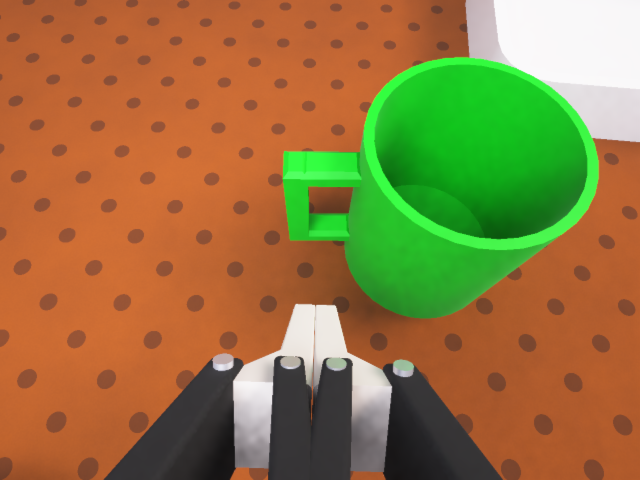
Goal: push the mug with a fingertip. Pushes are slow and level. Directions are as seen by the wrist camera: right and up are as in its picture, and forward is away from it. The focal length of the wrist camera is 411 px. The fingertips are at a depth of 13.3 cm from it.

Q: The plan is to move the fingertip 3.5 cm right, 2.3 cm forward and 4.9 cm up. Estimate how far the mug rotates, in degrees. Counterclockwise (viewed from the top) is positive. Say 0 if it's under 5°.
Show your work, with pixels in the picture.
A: The push goes from [314, 337] to [408, 193].
In the picture, it goes mostly up.
The center of mass is at [423, 212]. Projected to the push's height, it's at [441, 179].
The push's line passes left of the center of mass.
Pushing up, left of the center of mass, turns it clockwise.
Answer: -12

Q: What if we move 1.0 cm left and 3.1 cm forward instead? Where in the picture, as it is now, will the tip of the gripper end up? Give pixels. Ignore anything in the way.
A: [291, 319]

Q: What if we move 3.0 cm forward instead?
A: [315, 319]

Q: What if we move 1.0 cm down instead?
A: [314, 368]

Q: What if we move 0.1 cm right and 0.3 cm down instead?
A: [317, 345]
